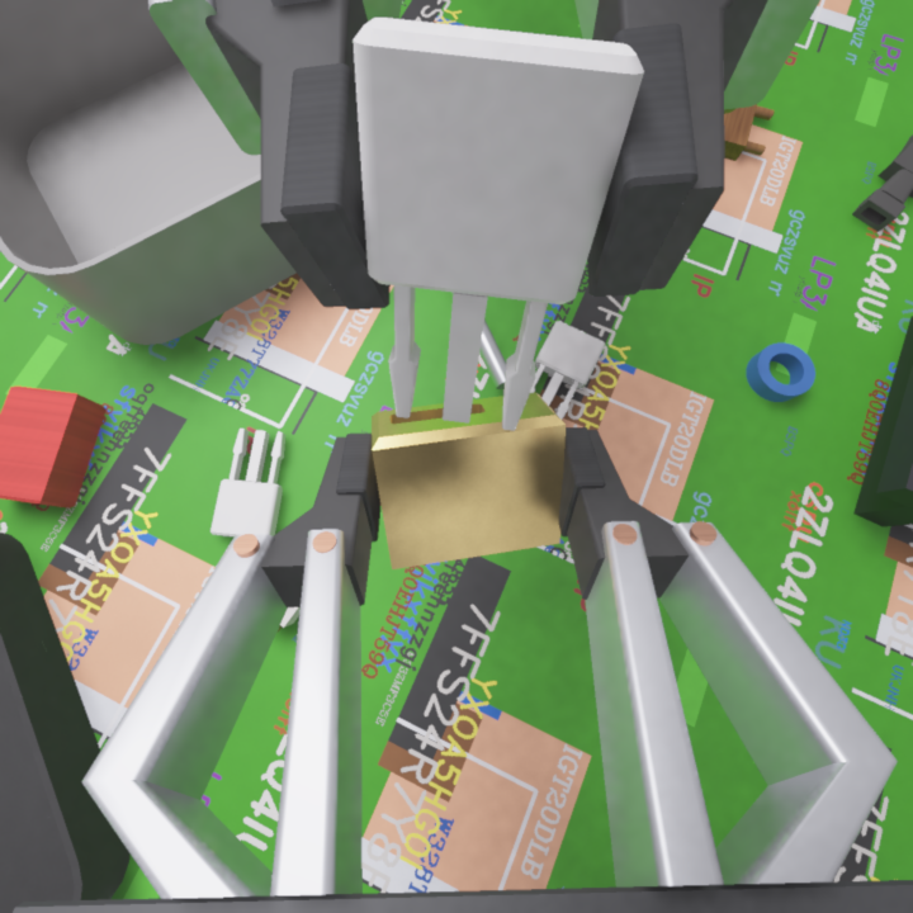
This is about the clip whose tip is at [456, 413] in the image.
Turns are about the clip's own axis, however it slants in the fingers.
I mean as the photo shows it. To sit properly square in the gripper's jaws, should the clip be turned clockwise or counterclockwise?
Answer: Counterclockwise

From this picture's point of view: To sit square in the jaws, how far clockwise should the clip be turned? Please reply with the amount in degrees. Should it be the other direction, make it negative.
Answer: -1.8

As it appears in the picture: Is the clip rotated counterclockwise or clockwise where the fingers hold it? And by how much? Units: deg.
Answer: Clockwise, 1.8 degrees
